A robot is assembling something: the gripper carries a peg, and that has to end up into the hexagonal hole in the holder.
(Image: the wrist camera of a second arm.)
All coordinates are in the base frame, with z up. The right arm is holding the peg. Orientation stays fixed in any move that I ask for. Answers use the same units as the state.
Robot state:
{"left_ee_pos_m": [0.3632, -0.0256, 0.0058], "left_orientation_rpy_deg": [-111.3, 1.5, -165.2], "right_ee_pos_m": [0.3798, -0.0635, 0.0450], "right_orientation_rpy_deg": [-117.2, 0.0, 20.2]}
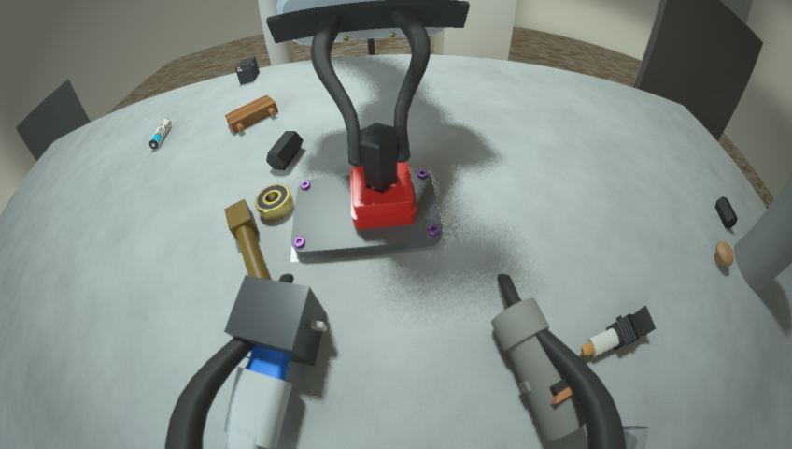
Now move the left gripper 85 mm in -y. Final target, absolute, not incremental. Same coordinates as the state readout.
[0.3632, -0.1106, 0.0058]
